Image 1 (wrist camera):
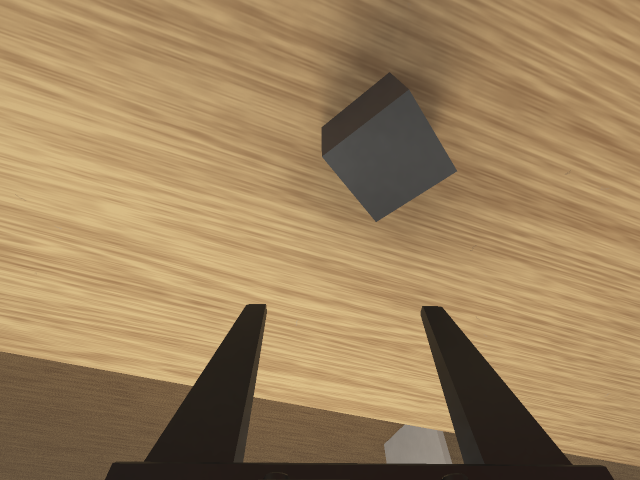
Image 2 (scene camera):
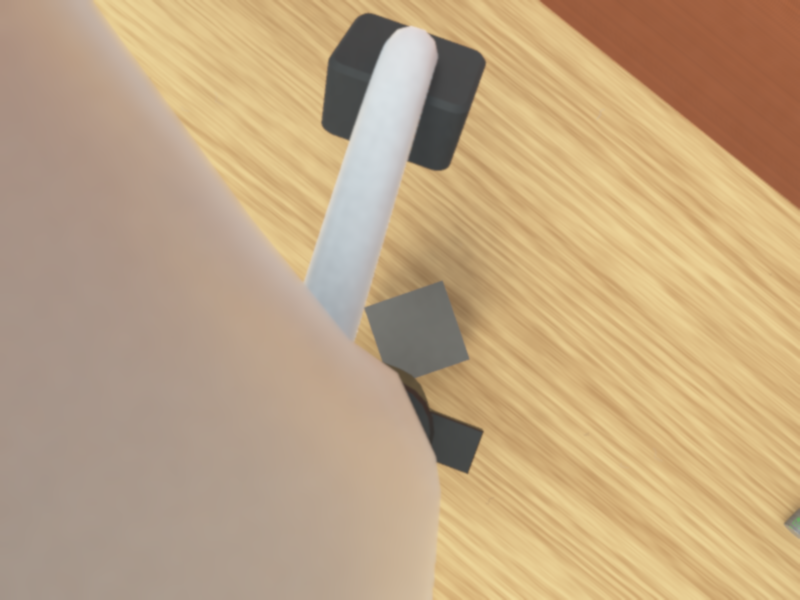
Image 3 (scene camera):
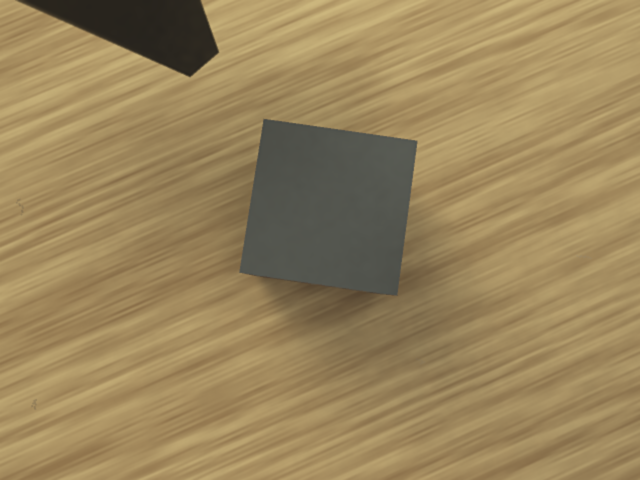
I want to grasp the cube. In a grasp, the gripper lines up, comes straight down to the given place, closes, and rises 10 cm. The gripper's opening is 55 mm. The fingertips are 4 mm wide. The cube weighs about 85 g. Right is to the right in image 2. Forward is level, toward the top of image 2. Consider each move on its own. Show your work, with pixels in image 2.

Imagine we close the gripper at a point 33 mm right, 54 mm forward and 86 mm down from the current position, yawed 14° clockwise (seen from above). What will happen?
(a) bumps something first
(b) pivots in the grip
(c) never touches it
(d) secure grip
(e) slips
Open fingertips: (377, 244) and (455, 298)
Their height above the table: 23 mm
Way in: clear.
The fingers overlap it by 22 mm from their tips.
They meet a corner or a slope.
That's too steep for friction to hold.
Answer: e

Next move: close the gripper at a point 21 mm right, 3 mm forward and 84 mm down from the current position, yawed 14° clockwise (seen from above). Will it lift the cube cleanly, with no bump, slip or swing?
Open fingertips: (357, 331) and (435, 385)
Their height above the table: 25 mm
Way in: clear.
The fingers overlap it by 21 mm from their tips.
They meet a corner or a slope.
That's too steep for friction to hold.
Answer: No.

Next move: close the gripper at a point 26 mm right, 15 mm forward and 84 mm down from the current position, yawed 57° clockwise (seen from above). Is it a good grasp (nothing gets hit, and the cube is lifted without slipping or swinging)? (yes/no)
Open fingertips: (394, 291) and (414, 384)
Their height above the table: 25 mm
Way in: clear.
The fingers overlap it by 21 mm from their tips.
Width at the pads: 45 mm
Once gripped, the pads press on it about 5° from head-on.
Weight: about 85 g
Center of mass: (415, 332), 7 mm horizontally from the middle of where it's gripped
The pads can hold that.
Answer: yes

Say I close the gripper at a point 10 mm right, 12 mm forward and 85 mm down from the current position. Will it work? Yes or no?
Open fingertips: (332, 326) and (420, 359)
Their height above the table: 24 mm
Way in: a finger hits the cube at (432, 363).
Answer: No
